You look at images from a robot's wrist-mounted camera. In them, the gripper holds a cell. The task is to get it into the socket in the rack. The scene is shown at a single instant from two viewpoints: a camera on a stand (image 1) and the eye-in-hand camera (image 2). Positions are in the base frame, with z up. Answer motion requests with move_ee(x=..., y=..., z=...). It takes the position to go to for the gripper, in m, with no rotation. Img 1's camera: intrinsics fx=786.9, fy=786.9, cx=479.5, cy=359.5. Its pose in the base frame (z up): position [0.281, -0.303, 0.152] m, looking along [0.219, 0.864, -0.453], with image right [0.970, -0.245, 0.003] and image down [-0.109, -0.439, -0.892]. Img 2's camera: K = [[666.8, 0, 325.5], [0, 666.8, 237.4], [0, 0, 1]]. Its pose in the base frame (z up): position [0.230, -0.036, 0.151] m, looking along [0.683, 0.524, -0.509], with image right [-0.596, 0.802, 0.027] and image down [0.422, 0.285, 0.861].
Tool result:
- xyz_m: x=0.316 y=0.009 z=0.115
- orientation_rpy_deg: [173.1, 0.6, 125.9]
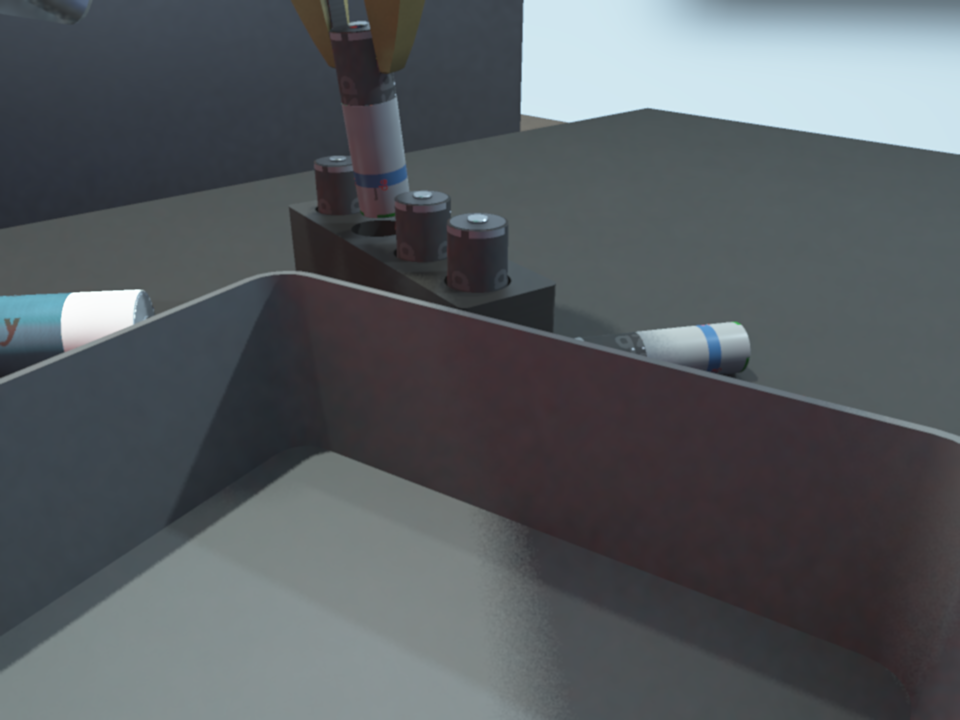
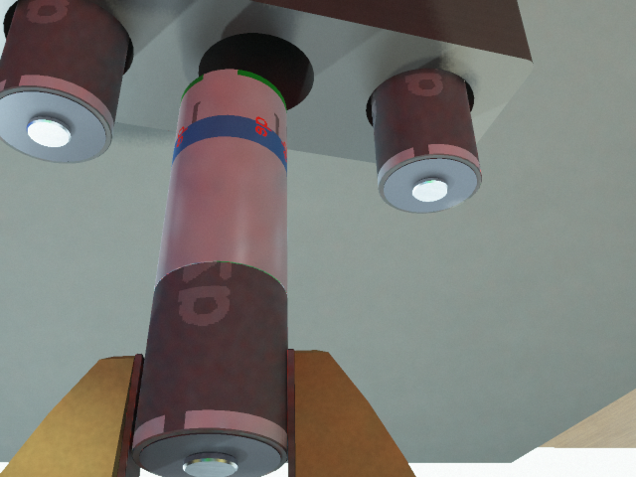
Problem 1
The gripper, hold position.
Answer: move_ee(x=0.316, y=0.009, z=0.115)
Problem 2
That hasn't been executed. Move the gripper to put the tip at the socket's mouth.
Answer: move_ee(x=0.313, y=0.012, z=0.106)
